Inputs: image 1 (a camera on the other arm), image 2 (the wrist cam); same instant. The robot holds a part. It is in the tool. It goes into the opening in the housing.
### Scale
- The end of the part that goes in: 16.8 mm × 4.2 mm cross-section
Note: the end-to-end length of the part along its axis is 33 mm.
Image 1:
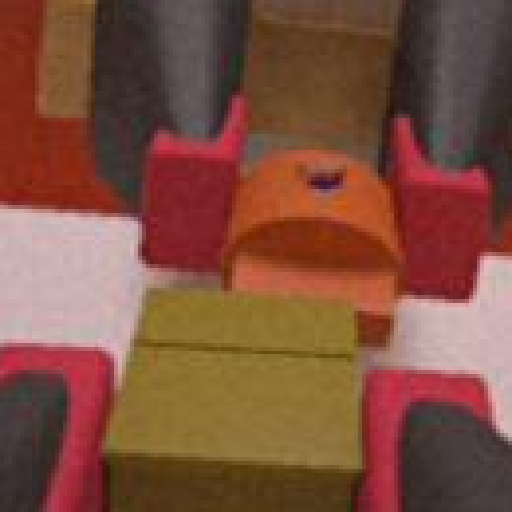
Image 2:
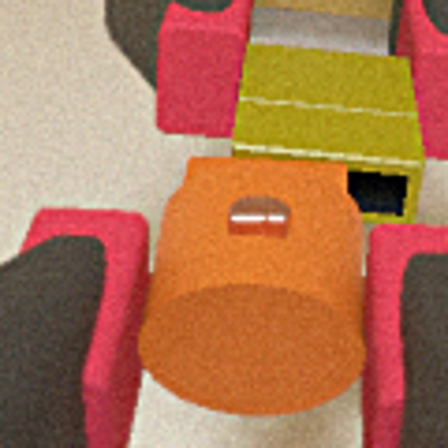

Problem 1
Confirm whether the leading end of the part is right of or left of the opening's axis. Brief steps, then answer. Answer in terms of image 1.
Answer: Leading end at [311, 323], opening at [248, 327]
Gap along the axis ≈ 0.1 mm
Pushed straight in, it lands at [311, 323]
Its miss has a component of 62.7 px right
Scale that way ≈ 9.91 px/mm
Offset = 62.7 / 9.91 = 6.3 mm
Final answer: Right

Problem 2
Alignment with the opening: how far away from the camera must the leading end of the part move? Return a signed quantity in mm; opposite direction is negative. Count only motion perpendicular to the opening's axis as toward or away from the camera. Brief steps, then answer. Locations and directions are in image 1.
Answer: Image 1: leading end at [311, 323], opening at [248, 327]
Image 2: leading end at [267, 175], opening at [324, 188]
Let g be the gap along the axis, d the offset away from image 1's camera, and s the offset to the right in image 1
s ≈ 6.3 mm
In image 1 it looks 1.1 mm out along the axis: 0.45 g - 0.89 d + 0.05 s = 1.1
In image 2 it looks -1.3 mm out along the axis: 0.45 g + 0.89 d - 0.1 s = -1.3
Solving: g = 0.1 mm, d = -0.8 mm
Final answer: 0.8

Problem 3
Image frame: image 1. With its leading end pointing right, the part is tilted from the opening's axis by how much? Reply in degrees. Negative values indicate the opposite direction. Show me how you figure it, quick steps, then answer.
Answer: Leading end at [311, 323]
30 mm back along its center line: [313, 212]
If it were straight, that would be at [313, 212]
The difference has a component of 0.0 px left
At about 8.27 px/mm, that's 0.0 / 8.27 = 0.0 mm
Its back end leans asin(0.0 / 30) = 0° that way
Final answer: 0

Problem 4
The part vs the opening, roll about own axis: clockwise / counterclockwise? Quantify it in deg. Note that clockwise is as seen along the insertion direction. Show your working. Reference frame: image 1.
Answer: Across its leading end, its midline runs from [232, 314] to [389, 332]
Matched to the opening, that would run from [232, 317] to [390, 328]
So it's rolled about 3° counterclockwise
Final answer: Counterclockwise, 3 deg

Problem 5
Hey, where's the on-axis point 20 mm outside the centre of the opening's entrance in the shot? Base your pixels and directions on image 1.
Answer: [257, 248]

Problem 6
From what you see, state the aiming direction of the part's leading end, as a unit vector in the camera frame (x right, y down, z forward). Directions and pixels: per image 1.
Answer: [-0.05, 0.52, -0.85]

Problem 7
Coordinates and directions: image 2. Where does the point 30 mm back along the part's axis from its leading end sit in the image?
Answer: [253, 330]

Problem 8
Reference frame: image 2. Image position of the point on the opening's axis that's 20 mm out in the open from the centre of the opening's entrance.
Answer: [324, 284]

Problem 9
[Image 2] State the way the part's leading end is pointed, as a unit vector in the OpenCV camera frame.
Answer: [0.03, -0.51, 0.86]

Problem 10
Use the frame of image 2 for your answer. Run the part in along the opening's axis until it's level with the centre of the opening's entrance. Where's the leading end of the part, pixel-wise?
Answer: [267, 175]
